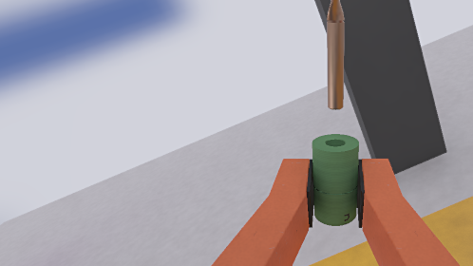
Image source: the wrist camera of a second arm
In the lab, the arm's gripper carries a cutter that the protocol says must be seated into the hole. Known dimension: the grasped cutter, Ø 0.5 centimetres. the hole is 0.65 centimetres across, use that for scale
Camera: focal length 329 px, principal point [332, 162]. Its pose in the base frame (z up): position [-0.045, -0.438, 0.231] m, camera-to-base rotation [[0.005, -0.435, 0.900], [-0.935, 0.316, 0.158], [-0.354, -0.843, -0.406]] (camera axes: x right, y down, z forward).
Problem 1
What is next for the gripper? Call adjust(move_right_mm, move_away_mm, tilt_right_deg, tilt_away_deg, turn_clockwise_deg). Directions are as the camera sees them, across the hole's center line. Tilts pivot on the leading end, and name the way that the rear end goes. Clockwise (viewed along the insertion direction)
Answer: adjust(0.0, 0.0, 0, 0, 0)
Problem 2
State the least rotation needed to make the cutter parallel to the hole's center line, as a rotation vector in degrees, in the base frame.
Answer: [0, 0, 0]
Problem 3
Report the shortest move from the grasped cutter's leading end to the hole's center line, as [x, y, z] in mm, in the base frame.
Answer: [0.0, 0.0, 0.0]
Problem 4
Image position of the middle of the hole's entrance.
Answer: [335, 142]
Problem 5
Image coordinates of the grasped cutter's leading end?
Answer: [335, 108]
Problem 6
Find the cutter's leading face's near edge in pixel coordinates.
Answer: [335, 109]
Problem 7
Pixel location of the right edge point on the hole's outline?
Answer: [345, 142]
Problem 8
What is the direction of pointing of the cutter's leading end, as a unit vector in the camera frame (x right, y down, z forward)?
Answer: [0.00, 0.90, 0.44]
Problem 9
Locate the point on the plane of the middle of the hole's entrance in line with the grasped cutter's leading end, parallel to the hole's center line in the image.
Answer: [335, 142]
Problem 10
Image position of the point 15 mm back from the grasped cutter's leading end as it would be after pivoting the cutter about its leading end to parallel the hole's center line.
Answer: [335, 58]
